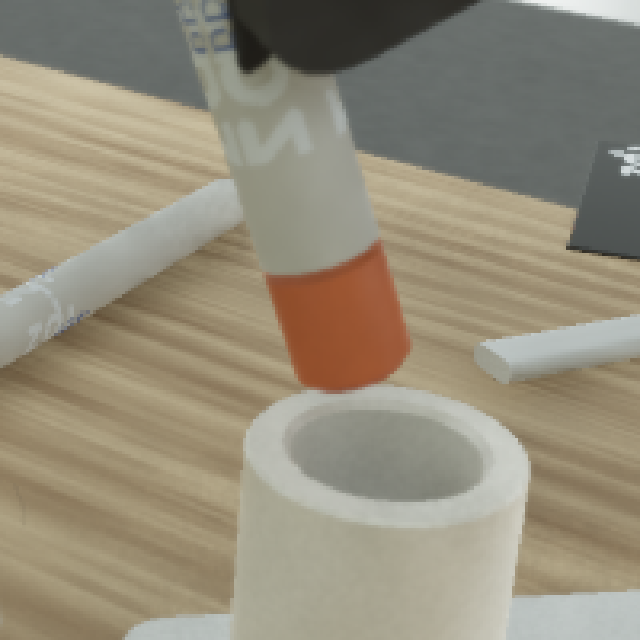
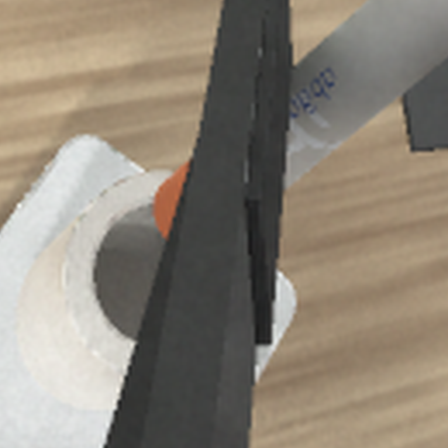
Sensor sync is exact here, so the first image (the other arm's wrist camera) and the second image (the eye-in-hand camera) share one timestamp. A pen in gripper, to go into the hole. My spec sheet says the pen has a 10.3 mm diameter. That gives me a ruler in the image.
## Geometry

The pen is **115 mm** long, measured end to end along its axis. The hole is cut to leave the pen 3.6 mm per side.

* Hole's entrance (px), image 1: (388, 447)
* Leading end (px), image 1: (356, 369)
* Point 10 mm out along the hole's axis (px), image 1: (399, 346)
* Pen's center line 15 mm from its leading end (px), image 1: (308, 210)
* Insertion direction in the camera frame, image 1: [-0.09, 0.93, 0.36]
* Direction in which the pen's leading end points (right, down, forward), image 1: [0.27, 0.90, 0.34]
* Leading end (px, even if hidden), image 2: (184, 218)
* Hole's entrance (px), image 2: (162, 271)
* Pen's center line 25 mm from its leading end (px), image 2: (293, 125)
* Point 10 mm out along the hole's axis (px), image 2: (182, 257)
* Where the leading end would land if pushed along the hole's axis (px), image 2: (166, 232)
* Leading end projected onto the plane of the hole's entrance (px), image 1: (347, 461)

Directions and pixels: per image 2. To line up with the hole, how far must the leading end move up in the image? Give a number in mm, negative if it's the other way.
-4.9

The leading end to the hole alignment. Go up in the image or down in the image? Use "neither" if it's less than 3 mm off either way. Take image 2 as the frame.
Down

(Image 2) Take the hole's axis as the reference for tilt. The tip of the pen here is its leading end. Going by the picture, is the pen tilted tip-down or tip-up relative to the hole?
tip-down

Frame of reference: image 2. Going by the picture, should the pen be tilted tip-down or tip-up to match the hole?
tip-up

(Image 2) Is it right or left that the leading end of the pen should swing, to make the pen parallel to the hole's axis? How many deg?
14.7 deg right

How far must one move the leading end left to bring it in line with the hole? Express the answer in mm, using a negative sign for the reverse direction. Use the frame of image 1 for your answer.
-3.5

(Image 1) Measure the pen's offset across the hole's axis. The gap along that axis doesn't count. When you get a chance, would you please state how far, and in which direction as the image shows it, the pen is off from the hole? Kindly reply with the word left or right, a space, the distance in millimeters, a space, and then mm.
left 3.5 mm
